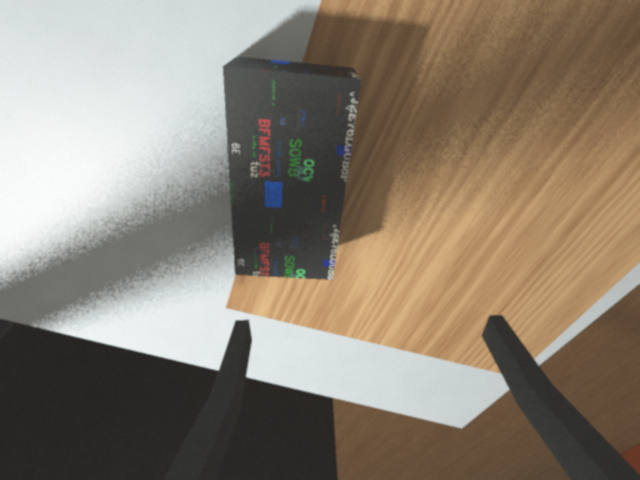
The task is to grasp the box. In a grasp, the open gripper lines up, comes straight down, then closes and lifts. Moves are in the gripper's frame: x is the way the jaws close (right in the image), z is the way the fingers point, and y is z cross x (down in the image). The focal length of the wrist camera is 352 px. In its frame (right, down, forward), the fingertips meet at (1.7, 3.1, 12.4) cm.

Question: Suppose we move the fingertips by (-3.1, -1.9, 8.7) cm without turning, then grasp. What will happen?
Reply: It's held firmly, and lifts cleanly.

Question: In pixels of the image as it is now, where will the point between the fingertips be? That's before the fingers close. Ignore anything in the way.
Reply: (289, 177)
